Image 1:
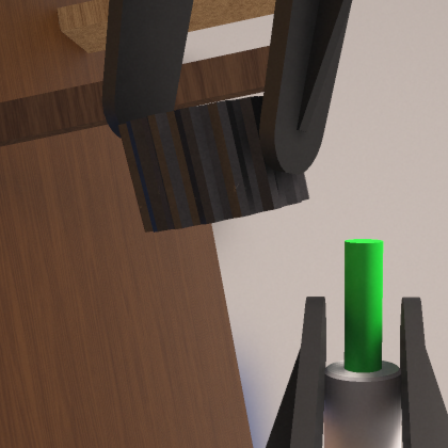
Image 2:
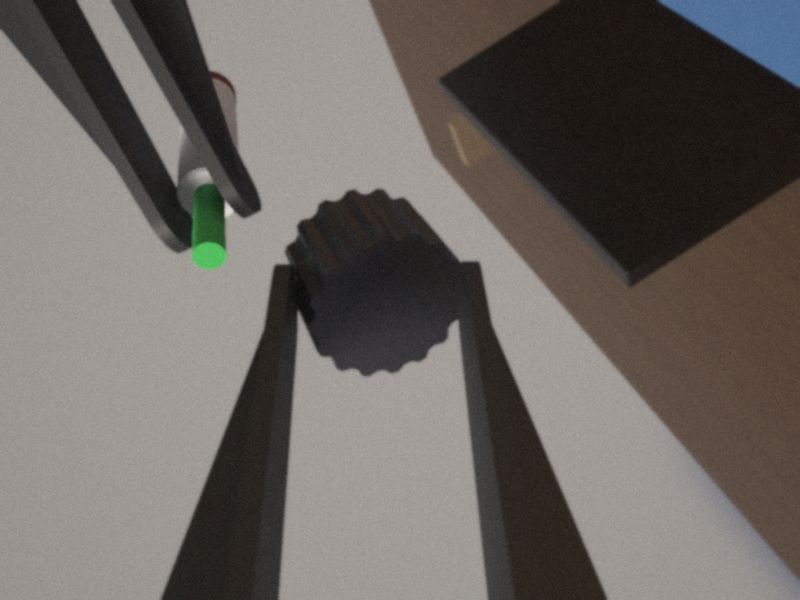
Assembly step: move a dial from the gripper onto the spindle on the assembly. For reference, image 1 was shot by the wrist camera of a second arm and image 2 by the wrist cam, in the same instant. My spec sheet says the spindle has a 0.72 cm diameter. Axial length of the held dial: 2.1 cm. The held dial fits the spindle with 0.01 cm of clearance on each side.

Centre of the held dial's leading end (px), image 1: x=228, y=214
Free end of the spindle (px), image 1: x=363, y=241
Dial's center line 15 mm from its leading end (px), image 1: x=211, y=139
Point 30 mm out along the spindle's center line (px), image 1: x=365, y=71
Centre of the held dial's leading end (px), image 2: x=358, y=258
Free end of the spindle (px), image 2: x=209, y=256
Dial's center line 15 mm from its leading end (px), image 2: x=380, y=293
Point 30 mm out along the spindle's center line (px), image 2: x=209, y=351
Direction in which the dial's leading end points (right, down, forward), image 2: [-0.35, -0.53, 0.78]
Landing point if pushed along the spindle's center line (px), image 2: x=355, y=249
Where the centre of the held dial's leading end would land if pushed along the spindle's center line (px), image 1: x=228, y=231

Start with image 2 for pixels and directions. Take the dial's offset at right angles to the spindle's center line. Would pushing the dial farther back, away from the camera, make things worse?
Yes

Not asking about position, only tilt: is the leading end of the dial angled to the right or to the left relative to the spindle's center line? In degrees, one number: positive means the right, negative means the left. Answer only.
-10

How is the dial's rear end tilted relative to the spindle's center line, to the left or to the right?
Right

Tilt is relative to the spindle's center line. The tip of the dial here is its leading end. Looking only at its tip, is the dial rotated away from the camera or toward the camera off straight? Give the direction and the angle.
Away from the camera, 6°

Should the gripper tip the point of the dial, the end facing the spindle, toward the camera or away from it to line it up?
Toward the camera
